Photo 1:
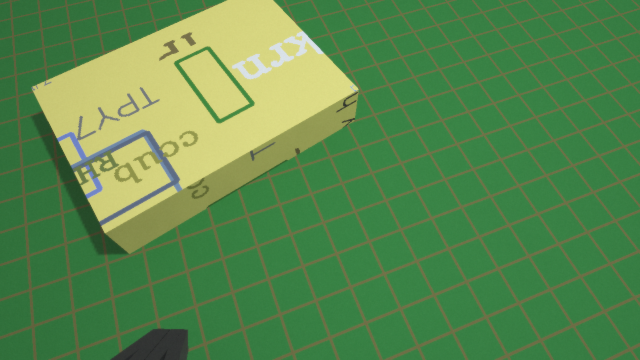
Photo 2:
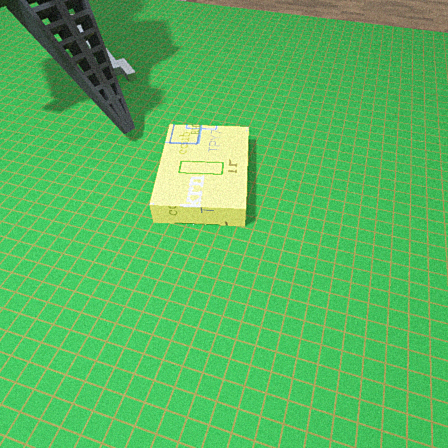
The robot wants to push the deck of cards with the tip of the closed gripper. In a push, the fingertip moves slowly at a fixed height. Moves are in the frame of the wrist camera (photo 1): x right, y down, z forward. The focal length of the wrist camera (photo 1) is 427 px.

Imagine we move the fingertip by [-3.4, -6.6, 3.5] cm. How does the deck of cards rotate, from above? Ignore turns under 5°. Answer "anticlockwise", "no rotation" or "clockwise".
clockwise
